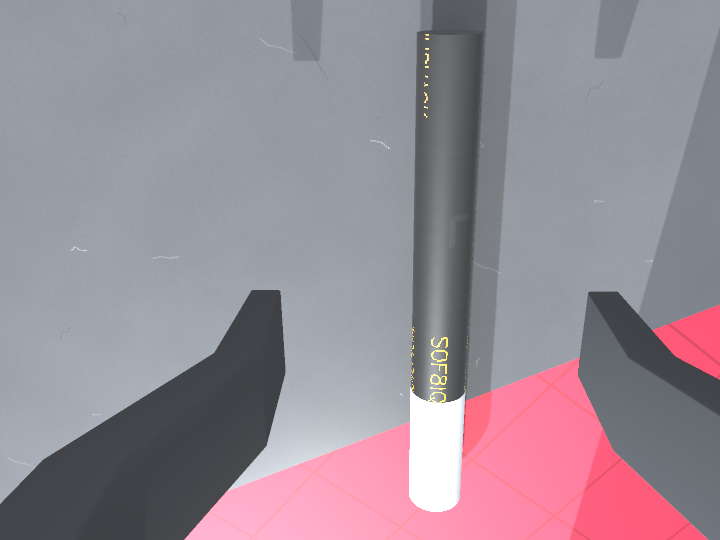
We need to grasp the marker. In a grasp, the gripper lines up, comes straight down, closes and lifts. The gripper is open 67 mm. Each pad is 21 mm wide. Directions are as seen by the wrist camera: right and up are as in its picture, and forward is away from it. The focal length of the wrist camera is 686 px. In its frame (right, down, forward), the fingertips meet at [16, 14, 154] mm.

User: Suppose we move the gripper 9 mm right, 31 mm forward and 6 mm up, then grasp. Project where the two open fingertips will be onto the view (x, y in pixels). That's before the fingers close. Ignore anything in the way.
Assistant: [327, 300] and [576, 301]

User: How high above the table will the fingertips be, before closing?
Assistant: 14 mm

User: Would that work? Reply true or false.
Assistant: false

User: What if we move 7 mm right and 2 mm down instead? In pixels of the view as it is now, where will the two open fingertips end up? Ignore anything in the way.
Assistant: [312, 341] and [612, 343]

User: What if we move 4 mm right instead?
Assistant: [301, 333] and [601, 335]

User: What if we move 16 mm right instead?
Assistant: [354, 333] and [655, 335]
